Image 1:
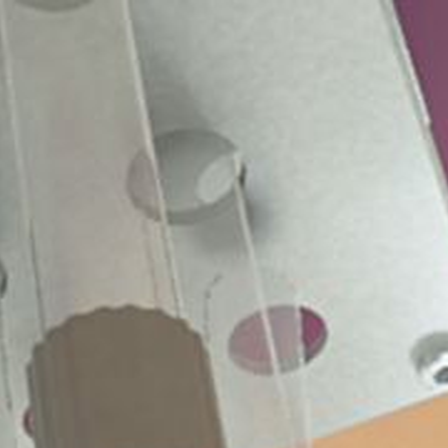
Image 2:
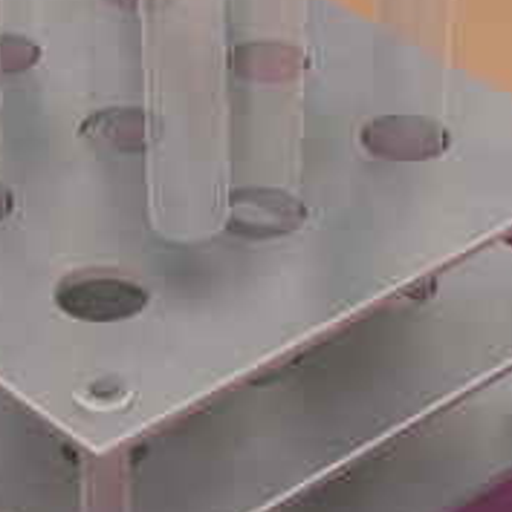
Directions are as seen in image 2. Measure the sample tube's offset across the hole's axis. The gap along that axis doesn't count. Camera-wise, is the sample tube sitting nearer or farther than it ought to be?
farther

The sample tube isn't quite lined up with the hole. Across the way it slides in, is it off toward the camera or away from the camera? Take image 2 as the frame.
away

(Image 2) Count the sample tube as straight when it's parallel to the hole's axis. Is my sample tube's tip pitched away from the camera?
No.

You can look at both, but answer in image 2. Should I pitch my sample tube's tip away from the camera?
Yes.

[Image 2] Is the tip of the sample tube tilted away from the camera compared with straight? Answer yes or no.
no

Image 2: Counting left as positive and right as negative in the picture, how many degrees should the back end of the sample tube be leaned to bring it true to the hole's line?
-2.2°

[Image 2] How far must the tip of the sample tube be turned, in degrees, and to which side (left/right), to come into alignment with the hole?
2.2 degrees, left

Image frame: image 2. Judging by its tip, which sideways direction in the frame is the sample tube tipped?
Right

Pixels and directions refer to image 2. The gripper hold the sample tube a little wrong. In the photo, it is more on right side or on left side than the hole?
Right side

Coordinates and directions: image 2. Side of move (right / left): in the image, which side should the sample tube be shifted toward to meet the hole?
Left
